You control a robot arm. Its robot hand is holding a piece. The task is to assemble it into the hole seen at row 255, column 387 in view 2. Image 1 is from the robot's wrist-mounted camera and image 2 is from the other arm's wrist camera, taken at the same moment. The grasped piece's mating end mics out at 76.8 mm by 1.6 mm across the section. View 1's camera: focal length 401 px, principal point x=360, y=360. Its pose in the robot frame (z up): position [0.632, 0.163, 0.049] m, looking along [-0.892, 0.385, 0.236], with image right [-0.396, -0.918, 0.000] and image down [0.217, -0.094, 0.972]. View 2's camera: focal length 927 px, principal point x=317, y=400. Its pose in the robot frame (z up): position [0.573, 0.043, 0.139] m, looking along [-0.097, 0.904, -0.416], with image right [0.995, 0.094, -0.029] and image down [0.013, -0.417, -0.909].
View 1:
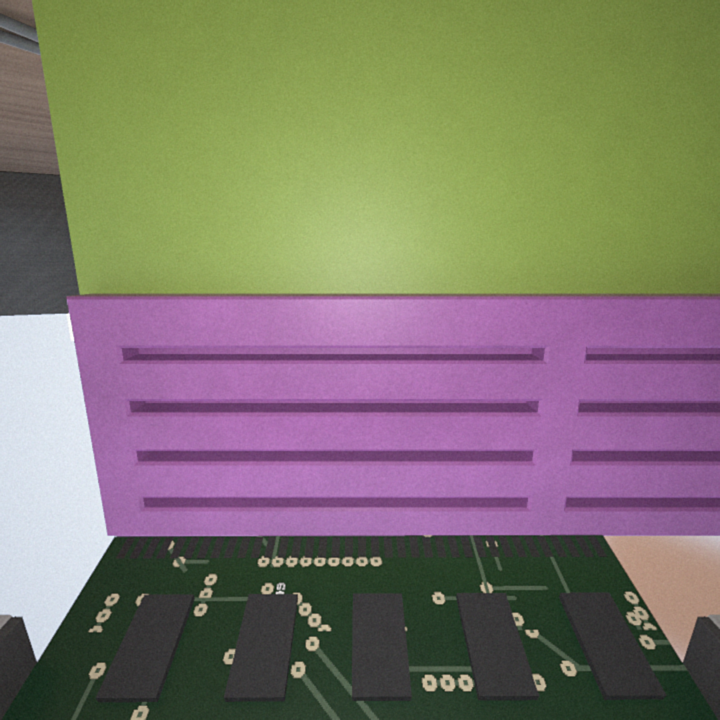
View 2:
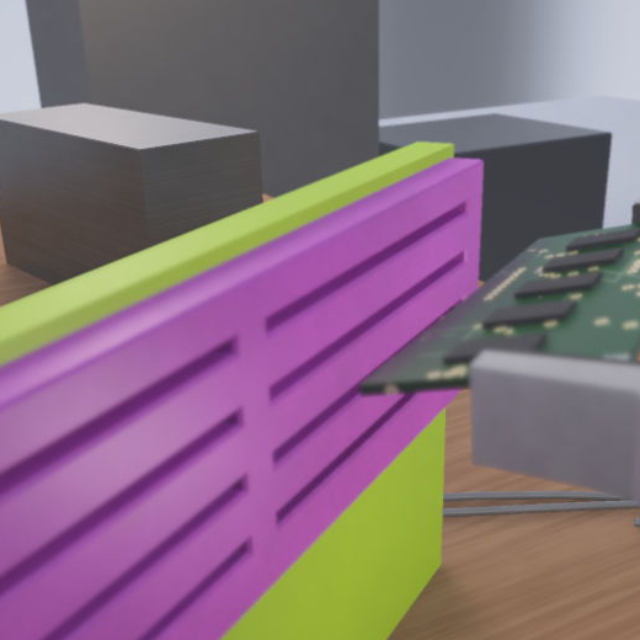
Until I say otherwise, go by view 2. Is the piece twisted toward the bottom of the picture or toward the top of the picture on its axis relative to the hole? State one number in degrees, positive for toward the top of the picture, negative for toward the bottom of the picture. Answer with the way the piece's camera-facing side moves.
0

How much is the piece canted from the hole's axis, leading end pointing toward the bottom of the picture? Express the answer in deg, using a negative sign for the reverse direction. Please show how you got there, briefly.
Leading end at x=467, y=301
20 mm back along its center line: x=592, y=285
If it were straight, that would be at x=594, y=319
The difference has a component of 33.1 px toward the top of the picture
At about 6.81 px/mm, that's 33.1 / 6.81 = 4.9 mm
Its rear end leans asin(4.9 / 20) = 14° that way, so its leading end points toward the bottom of the picture
Answer: 14

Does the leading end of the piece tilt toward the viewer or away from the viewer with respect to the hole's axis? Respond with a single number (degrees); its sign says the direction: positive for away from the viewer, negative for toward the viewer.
5

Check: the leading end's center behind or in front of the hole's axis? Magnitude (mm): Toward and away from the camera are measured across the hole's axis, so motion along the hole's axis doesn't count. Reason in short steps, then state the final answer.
View 2: leading end at x=467, y=301, hole at x=387, y=255
View 1: leading end at x=359, y=537, hole at x=335, y=504
Let g be the gap along the axis, d the offset away from view 2's camera, and s the offset downward in view 2
s ≈ 5.9 mm
In view 2 it looks 13.5 mm out along the axis: 0.92 g + 0.4 d - 0.01 s = 13.5
In view 1 it looks 4.3 mm across the axis (right is positive): -0.98 d + 0.22 s = 4.3
Solving: g = 16.1 mm, d = -3.1 mm
Answer: 3.1 mm in front
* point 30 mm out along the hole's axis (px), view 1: x=321, y=641
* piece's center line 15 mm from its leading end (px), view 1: x=359, y=641
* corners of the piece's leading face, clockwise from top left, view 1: x=125, y=535, x=591, y=533, x=589, y=540, x=128, y=542
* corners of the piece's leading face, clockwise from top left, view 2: x=363, y=380, x=535, y=241, x=537, y=249, x=366, y=392
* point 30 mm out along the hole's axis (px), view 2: x=564, y=275
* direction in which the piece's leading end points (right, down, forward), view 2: [-0.84, 0.06, 0.54]
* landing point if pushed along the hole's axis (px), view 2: x=375, y=289
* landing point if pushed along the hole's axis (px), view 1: x=359, y=483

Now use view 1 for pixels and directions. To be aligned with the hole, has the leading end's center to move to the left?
yes

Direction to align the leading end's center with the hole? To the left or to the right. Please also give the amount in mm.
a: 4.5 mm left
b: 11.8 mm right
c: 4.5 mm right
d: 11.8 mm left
a

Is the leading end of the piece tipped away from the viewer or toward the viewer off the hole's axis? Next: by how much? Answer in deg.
15° toward

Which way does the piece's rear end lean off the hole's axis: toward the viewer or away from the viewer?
away

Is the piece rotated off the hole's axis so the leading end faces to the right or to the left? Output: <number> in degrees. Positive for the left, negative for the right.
1

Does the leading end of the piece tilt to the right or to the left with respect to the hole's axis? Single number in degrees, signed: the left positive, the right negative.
1
